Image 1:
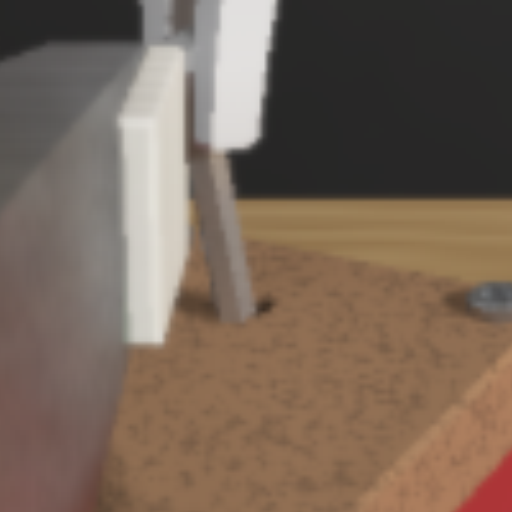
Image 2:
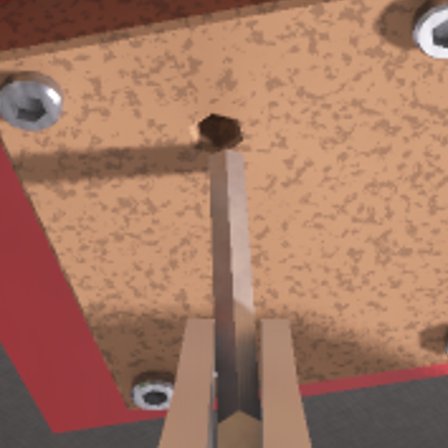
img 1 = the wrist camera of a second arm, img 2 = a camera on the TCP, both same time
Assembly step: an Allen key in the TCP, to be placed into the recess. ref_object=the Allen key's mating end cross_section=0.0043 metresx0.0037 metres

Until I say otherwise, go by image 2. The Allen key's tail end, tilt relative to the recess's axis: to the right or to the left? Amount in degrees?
1° right

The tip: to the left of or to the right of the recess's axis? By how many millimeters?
1.0 mm right

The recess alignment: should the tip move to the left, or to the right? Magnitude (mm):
1.0 mm left

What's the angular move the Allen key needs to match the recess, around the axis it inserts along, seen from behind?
11 degrees counterclockwise

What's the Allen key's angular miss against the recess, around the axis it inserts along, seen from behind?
11 degrees clockwise

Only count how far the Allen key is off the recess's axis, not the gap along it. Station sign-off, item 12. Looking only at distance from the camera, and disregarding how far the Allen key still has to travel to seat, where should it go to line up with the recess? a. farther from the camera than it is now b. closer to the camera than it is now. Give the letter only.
b

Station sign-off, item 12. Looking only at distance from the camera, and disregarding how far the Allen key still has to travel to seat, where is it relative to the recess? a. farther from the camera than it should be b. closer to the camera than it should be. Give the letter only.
a

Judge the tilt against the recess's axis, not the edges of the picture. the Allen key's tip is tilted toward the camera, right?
yes
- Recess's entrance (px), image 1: (250, 303)
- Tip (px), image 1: (235, 313)
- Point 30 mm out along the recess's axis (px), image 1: (230, 34)
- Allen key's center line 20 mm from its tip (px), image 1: (203, 147)
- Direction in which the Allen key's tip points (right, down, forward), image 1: [0.12, 0.88, 0.47]
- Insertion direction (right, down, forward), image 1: [0.04, 0.93, 0.35]
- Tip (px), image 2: (226, 159)
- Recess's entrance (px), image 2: (216, 134)
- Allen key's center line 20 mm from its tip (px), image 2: (234, 329)
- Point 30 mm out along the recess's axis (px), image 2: (219, 382)
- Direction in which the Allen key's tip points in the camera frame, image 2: [-0.06, -0.70, 0.71]
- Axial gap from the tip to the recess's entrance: 0.4 mm
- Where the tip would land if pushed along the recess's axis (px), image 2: (226, 156)
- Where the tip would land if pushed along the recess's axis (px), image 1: (236, 317)

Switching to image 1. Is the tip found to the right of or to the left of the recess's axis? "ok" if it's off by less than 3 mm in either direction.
ok

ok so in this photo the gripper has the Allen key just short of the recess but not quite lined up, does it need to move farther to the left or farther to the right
farther to the right
